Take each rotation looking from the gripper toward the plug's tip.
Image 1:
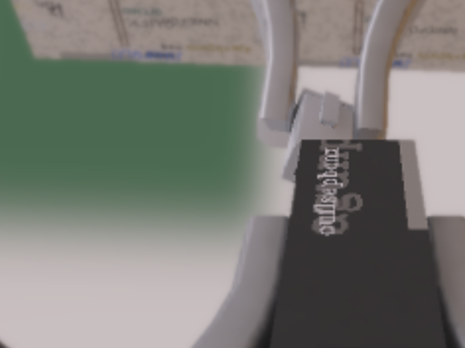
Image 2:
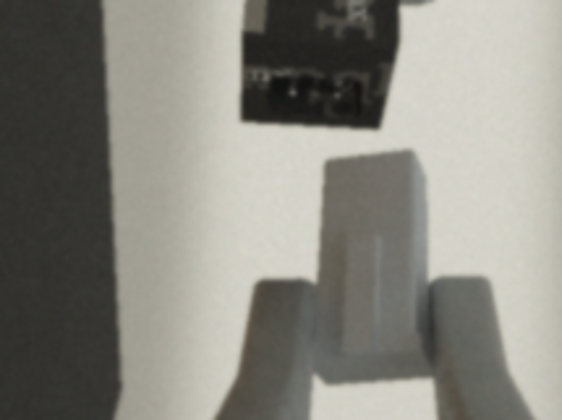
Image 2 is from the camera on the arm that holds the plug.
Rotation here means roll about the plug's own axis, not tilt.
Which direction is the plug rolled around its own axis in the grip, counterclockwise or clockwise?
Counterclockwise

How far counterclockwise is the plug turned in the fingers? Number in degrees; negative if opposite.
15
